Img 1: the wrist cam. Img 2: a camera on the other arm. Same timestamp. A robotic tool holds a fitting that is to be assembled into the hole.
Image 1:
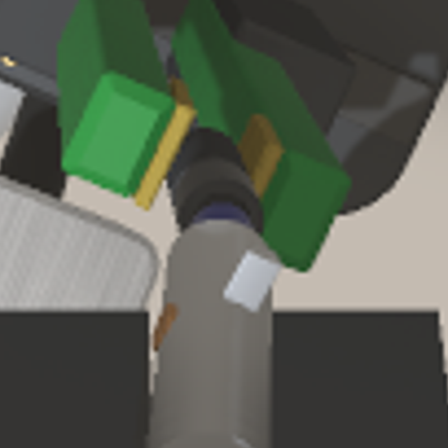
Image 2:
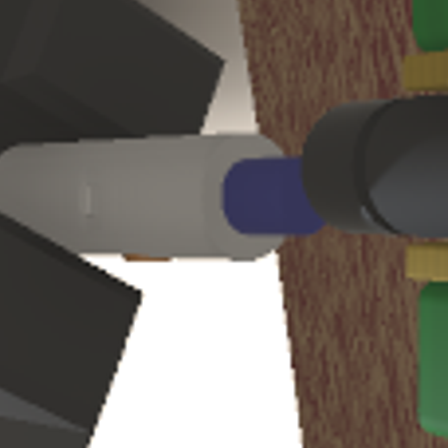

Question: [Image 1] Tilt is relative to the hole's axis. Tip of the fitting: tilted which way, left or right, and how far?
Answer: 11° to the right
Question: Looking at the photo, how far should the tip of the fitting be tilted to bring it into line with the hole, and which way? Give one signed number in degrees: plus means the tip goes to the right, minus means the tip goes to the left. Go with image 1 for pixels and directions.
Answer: -11°
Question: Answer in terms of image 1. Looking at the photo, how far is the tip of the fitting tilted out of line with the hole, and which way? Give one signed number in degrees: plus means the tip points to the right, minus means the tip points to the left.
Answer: 11°
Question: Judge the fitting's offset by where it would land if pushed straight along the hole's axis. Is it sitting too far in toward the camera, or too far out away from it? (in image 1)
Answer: Too far in toward the camera
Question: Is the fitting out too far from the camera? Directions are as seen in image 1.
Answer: No
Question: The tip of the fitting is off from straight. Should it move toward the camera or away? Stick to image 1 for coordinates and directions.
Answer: away
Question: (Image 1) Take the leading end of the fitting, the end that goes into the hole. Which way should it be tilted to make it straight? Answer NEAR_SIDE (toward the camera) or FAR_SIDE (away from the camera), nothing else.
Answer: FAR_SIDE
